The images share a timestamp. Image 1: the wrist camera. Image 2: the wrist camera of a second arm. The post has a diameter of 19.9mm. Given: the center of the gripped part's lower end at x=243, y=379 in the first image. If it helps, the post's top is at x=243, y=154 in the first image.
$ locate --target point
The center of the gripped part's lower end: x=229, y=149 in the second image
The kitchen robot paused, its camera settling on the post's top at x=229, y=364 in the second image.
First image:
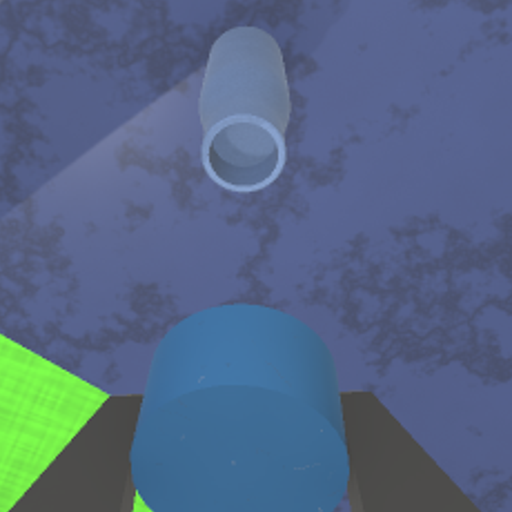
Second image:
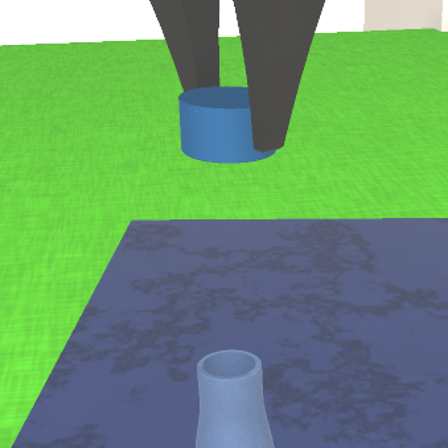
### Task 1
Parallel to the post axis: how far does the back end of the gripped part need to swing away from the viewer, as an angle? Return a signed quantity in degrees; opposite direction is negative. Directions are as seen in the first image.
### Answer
-1.3

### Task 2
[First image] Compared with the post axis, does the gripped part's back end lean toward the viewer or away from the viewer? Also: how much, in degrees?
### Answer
away, 1.3°

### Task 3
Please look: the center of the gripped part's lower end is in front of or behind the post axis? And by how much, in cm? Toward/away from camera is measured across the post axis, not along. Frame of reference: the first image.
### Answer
behind, 0.5 cm

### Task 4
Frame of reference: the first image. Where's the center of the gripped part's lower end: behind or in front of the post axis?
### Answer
behind
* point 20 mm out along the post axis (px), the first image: x=242, y=196
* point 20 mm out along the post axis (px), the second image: x=225, y=303
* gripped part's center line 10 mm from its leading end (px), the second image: x=228, y=111
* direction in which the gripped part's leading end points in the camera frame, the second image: [-0.02, 0.84, 0.54]
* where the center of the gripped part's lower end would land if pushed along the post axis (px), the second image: x=240, y=359
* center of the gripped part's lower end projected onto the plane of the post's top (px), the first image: x=245, y=172

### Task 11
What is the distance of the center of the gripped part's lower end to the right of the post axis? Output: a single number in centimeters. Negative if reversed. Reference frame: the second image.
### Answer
+0.4
